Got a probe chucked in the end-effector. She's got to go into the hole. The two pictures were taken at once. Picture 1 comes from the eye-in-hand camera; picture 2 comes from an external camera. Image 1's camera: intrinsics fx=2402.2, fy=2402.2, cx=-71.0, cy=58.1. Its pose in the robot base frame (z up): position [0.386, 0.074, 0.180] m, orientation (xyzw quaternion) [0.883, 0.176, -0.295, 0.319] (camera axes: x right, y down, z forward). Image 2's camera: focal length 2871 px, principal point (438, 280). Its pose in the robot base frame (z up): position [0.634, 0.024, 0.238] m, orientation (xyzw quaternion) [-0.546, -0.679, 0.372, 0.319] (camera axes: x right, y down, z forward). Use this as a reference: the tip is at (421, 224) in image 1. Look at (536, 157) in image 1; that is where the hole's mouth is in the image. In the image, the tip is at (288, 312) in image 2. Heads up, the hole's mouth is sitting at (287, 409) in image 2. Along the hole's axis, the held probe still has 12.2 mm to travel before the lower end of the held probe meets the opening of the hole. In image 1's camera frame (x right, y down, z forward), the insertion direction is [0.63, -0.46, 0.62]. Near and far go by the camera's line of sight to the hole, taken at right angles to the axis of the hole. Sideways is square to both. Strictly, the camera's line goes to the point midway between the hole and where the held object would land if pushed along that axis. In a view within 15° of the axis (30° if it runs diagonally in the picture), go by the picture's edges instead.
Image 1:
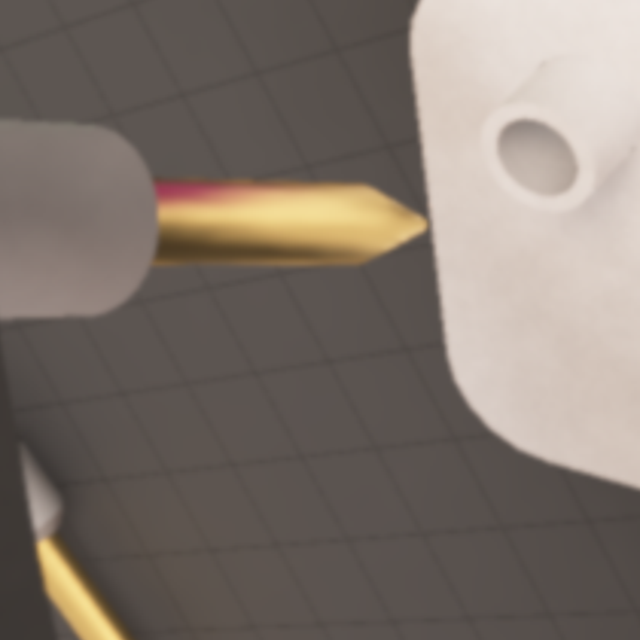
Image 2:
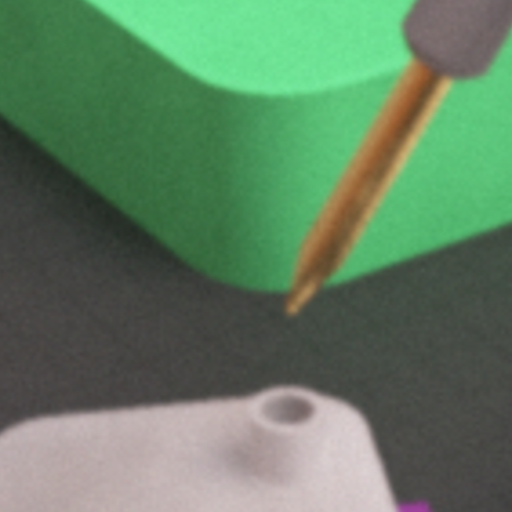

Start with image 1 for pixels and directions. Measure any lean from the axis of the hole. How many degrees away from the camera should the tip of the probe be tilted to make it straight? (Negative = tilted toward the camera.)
-21°
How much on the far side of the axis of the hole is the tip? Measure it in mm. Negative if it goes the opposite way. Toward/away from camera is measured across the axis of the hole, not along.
+1
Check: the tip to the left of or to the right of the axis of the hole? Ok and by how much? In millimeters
left, 3 mm
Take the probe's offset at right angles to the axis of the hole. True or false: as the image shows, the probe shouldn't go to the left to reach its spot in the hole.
True
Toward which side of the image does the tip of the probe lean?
Right
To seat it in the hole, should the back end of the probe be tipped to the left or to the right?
right
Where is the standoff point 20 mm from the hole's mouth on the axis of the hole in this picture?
(402, 294)
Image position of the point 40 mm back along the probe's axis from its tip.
(61, 219)
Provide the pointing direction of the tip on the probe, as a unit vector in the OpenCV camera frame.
[0.70, 0.06, 0.71]
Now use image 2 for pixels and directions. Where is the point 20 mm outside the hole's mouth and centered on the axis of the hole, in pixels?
(287, 270)
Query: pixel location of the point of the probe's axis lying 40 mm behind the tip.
(452, 33)
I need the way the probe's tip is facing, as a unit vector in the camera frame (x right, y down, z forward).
[-0.50, 0.82, 0.28]
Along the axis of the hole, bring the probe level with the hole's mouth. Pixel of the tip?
(288, 396)
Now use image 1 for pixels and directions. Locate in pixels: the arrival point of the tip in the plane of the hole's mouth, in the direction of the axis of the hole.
(502, 144)
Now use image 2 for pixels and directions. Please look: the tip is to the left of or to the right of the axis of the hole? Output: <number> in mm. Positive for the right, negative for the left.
0
